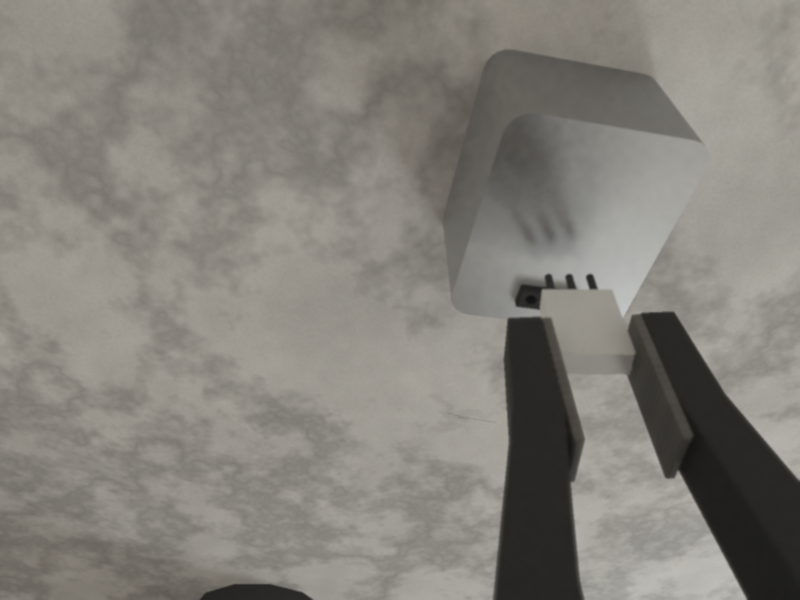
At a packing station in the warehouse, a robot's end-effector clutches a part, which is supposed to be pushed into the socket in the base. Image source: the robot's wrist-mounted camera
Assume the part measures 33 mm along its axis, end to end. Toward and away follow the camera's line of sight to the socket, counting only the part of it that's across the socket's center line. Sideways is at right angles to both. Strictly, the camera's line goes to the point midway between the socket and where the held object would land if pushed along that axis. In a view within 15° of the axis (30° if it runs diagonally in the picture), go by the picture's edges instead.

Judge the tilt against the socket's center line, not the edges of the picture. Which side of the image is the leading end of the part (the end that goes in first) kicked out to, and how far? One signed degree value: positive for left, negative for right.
-2°
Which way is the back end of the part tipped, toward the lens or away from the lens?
Toward the lens
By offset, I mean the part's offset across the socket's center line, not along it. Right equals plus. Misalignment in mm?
6.7 mm
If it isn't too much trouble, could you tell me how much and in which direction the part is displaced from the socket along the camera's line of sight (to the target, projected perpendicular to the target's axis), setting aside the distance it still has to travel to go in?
9.3 mm toward the camera
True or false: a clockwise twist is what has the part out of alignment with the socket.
False
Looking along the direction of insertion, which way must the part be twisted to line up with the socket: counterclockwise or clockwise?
clockwise
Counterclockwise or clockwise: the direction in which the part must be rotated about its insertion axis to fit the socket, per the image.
clockwise
